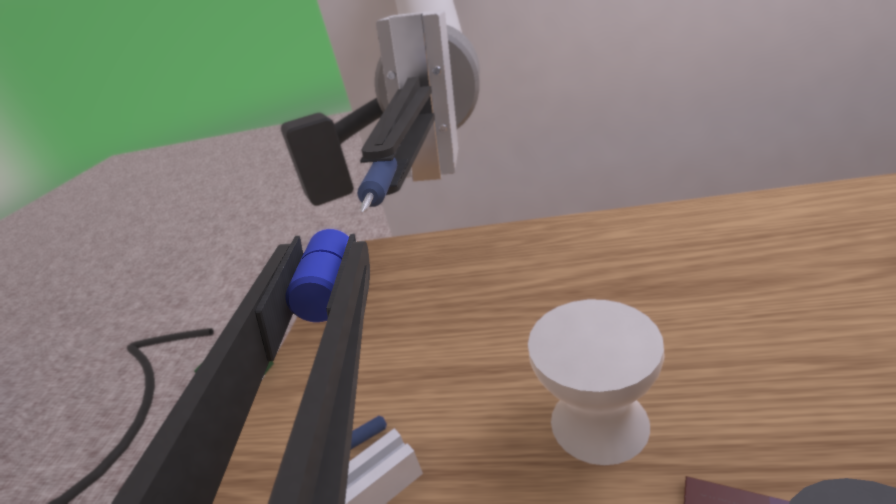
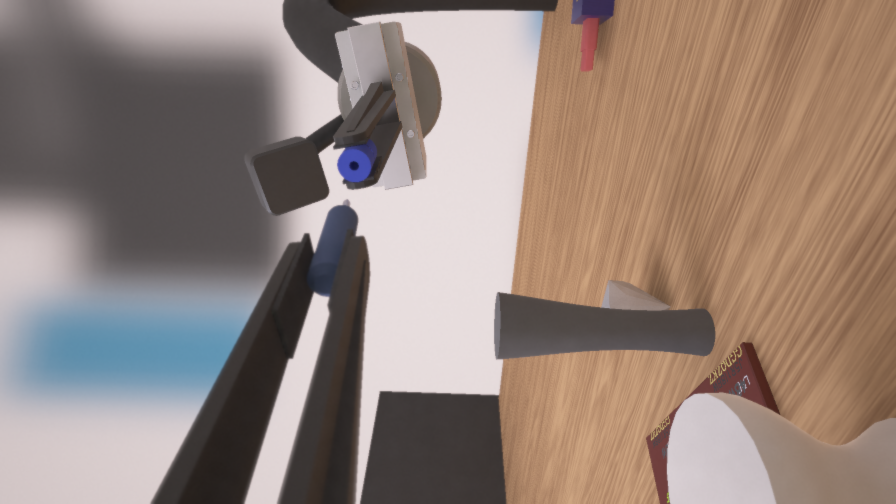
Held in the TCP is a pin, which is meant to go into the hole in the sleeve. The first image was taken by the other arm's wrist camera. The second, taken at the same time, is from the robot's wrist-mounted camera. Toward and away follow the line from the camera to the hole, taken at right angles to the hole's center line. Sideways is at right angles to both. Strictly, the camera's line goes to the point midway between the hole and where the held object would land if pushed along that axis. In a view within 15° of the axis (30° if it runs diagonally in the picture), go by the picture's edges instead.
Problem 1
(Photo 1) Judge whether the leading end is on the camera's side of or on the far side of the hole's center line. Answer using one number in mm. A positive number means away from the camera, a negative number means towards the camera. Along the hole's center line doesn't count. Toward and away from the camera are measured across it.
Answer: -2
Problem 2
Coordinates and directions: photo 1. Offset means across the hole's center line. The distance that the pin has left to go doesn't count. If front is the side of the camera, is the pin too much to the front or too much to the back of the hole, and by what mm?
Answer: Too much to the front, 2 mm.
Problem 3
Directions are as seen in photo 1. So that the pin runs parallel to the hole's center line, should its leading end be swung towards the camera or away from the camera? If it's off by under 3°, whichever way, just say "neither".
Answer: neither
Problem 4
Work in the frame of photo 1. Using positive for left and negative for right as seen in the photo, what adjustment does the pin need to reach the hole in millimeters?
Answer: +5 mm
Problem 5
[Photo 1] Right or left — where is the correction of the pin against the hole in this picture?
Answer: Left
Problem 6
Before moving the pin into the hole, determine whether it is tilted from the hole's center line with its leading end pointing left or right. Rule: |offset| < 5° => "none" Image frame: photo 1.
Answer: none
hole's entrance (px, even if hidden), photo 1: (332, 250)
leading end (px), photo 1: (362, 212)
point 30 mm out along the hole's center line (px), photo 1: (348, 204)
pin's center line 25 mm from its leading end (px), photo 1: (375, 185)
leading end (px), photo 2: (347, 199)
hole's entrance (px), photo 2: (354, 165)
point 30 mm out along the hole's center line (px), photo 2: (340, 190)
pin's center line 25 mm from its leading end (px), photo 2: (339, 231)
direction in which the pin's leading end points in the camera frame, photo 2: [-0.09, -0.45, 0.89]
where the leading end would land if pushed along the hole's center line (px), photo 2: (357, 178)
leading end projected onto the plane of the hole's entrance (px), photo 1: (351, 249)
